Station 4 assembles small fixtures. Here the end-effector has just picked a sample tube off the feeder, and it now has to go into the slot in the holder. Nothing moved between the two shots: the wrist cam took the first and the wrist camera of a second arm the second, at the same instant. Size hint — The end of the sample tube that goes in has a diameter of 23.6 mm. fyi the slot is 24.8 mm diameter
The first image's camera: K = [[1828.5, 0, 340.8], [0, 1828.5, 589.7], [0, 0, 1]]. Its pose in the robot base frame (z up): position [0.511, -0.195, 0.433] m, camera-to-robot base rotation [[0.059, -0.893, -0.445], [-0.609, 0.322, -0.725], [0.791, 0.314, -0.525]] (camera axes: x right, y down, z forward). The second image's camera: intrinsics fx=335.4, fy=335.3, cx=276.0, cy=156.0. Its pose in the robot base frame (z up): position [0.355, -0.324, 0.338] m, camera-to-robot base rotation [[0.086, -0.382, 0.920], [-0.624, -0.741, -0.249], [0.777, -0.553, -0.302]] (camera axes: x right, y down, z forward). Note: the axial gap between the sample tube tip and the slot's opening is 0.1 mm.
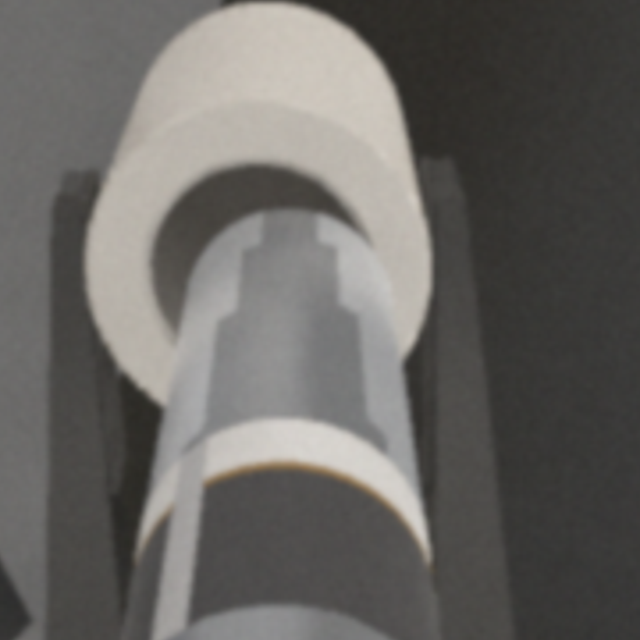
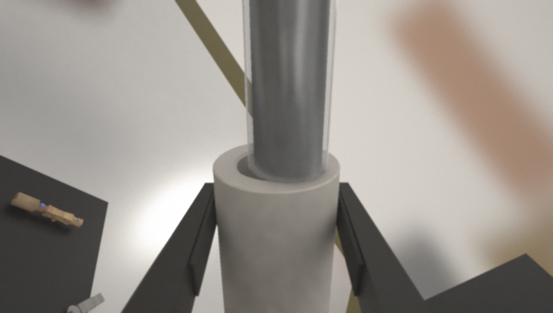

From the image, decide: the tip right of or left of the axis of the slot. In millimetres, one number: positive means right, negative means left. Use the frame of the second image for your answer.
3.4
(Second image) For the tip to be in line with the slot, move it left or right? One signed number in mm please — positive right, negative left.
-3.4
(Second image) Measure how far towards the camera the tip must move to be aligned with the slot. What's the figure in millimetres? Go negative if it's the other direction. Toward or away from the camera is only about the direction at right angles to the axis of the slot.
-4.1
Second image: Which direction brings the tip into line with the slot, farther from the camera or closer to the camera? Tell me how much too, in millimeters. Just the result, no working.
farther, 4.1 mm
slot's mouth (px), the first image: [258, 274]
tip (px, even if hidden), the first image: [289, 308]
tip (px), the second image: [287, 167]
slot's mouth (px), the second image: [276, 162]
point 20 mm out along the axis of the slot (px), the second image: [276, 98]
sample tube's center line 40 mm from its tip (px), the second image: [289, 23]
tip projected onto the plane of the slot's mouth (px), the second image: [287, 167]
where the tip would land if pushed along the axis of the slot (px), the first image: [289, 308]
